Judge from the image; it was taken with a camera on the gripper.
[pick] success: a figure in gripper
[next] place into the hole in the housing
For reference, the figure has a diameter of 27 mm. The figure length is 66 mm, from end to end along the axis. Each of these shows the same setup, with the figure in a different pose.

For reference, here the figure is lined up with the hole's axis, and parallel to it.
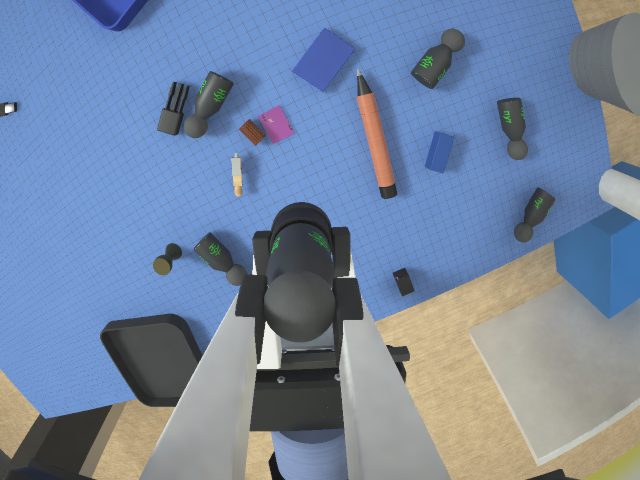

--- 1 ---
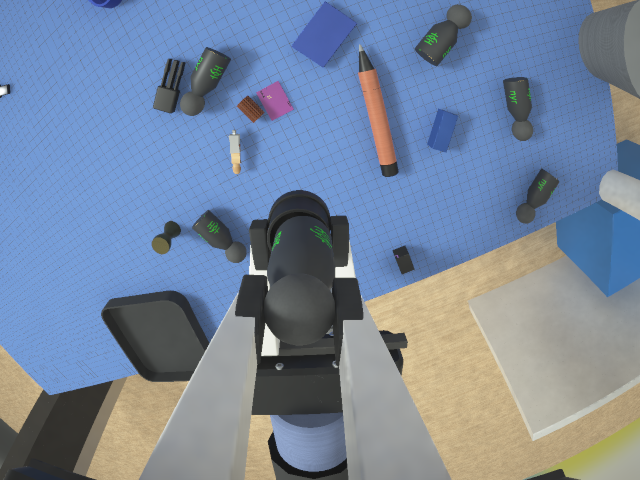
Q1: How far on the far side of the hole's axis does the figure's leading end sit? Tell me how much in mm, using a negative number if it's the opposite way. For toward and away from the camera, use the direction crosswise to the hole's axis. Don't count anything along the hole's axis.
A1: 0.4

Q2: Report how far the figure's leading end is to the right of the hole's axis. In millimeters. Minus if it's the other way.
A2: 2.2

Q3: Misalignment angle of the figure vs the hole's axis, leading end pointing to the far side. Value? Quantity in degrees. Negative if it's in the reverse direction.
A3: 0.0

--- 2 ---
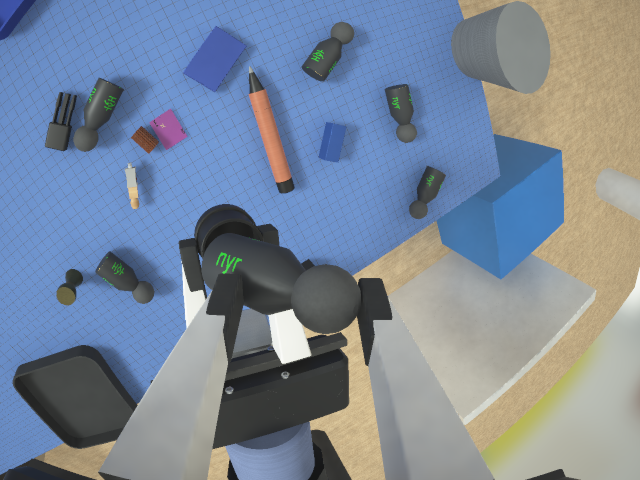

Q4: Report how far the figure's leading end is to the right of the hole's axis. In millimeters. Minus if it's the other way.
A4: -5.8

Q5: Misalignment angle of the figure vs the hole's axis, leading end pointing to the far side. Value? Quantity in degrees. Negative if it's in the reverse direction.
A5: -11.1

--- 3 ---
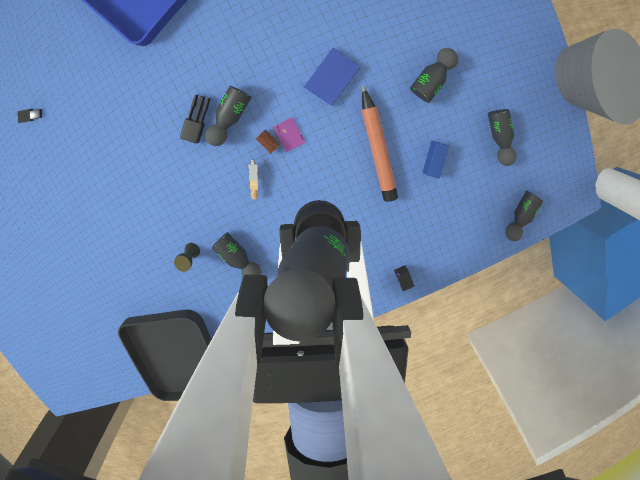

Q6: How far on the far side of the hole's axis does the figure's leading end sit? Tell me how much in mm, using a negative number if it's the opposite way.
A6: -4.0

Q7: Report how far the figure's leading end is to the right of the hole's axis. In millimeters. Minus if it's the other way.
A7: -1.3

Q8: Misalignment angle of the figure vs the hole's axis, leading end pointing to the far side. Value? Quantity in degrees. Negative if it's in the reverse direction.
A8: 1.9

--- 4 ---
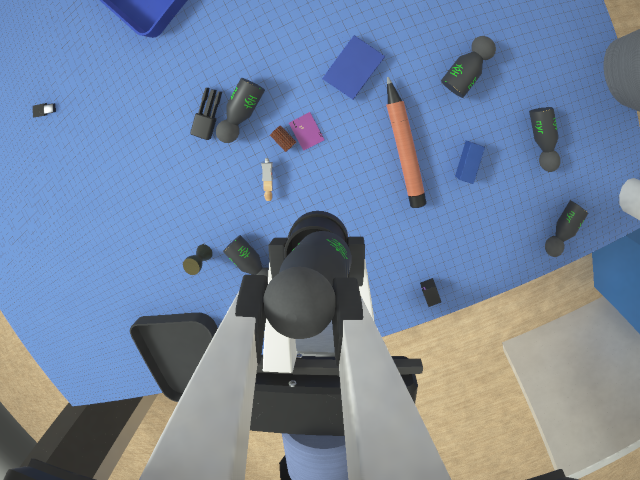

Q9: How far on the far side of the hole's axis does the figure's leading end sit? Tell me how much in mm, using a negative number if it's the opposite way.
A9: -1.9

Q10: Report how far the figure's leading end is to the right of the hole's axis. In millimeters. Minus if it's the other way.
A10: 4.7

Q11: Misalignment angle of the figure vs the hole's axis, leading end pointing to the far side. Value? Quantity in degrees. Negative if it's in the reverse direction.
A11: 3.6

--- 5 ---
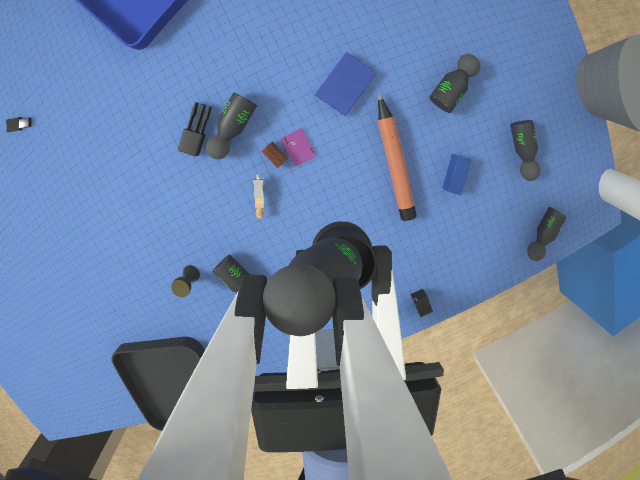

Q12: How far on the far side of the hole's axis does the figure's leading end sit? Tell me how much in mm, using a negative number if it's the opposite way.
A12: -3.4

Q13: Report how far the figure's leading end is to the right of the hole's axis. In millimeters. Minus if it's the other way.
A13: -5.7

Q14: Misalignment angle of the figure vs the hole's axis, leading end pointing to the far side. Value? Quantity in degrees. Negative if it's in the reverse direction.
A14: 10.6
